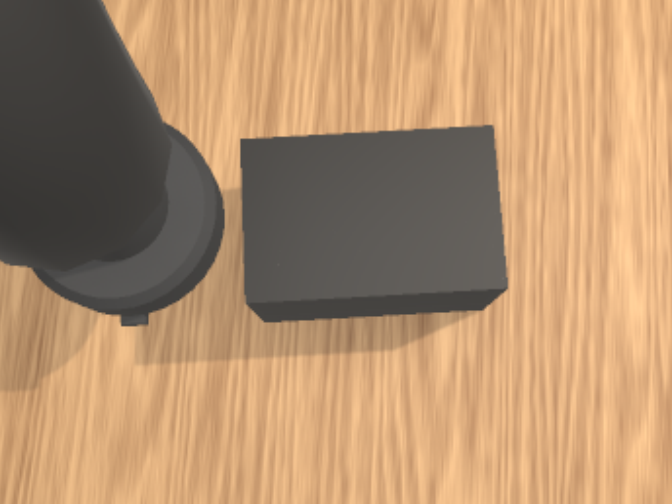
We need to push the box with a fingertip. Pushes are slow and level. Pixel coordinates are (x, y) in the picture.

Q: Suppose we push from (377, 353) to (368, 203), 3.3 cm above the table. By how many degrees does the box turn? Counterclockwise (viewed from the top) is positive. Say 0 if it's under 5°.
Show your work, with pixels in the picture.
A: In the picture, it goes mostly up.
The center of mass is at (370, 231). Projected to the push's height, it's at (370, 236).
The push's line passes through the center of mass.
Pushing up, through the center of mass, slides it with almost no turn.
Answer: 0
